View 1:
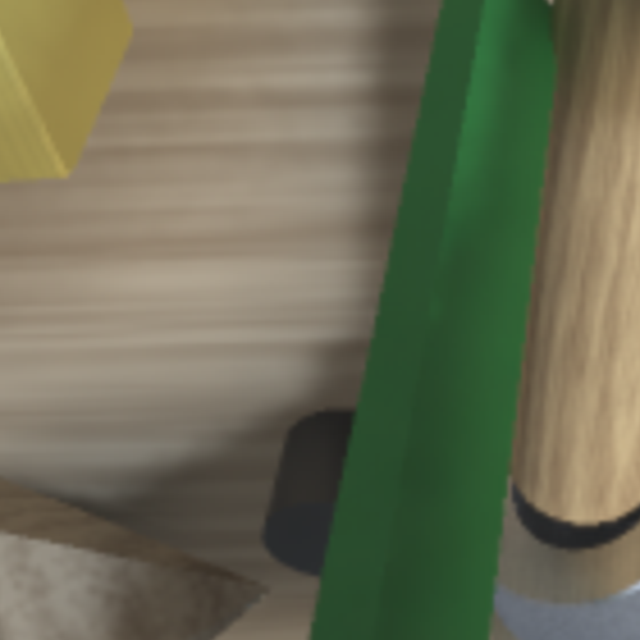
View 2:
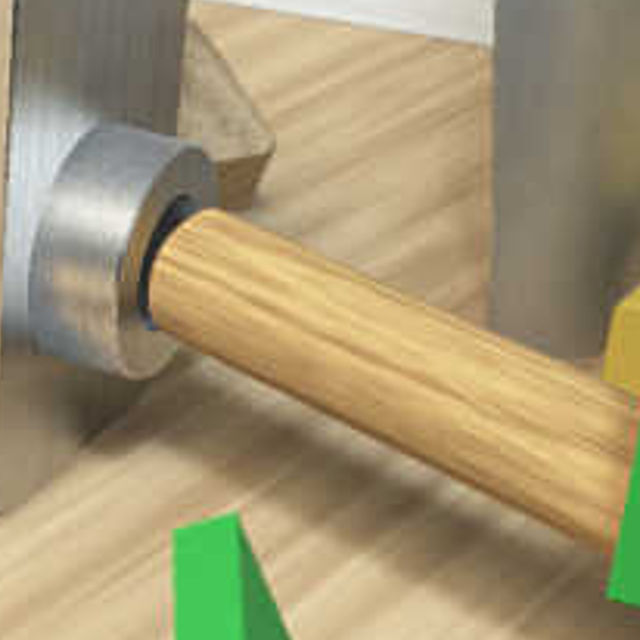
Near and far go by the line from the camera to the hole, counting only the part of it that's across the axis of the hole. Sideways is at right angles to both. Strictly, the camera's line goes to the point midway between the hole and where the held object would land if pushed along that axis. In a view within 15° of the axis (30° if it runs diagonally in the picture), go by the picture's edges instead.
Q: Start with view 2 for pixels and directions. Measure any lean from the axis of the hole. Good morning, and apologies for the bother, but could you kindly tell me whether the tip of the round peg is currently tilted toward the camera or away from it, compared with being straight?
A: Away
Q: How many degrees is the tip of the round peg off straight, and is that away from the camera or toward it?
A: 17°, away from the camera
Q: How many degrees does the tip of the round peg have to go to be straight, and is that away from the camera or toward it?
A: 17°, toward the camera
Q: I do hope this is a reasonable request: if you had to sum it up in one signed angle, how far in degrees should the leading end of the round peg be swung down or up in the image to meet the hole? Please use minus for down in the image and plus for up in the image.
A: -8°
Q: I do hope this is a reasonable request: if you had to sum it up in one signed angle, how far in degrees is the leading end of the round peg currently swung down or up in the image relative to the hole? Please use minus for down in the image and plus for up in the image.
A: +8°
